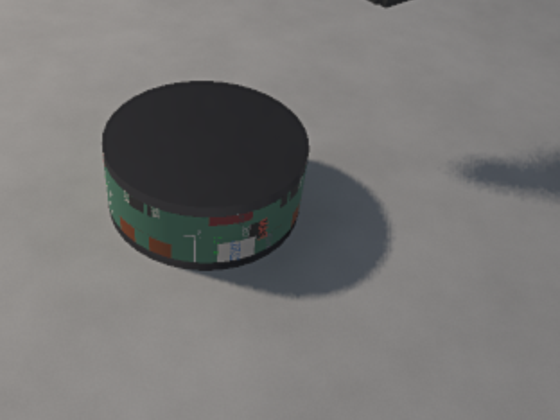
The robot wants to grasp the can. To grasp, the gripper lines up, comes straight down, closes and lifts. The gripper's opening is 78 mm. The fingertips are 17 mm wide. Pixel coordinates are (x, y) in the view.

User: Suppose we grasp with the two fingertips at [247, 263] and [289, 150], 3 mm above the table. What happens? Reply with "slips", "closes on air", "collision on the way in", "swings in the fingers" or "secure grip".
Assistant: collision on the way in
